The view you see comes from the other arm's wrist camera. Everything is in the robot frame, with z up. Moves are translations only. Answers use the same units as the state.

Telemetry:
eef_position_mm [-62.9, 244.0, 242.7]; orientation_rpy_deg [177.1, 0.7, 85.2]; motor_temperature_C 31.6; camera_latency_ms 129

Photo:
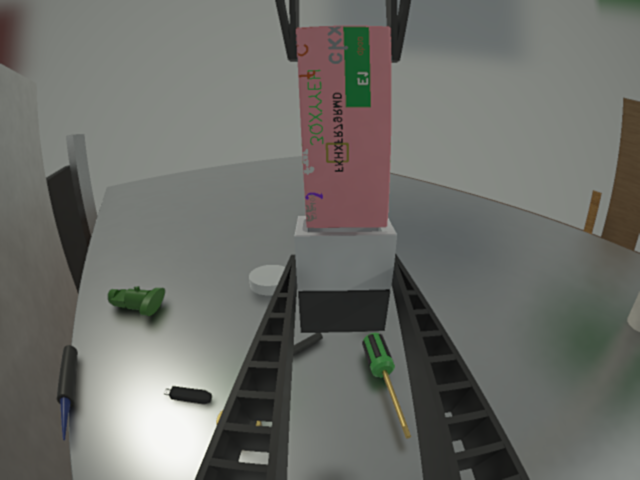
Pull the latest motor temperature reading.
31.6 C

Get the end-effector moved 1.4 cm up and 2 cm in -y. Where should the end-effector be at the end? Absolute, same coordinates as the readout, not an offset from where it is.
[-62.9, 224.0, 256.7]
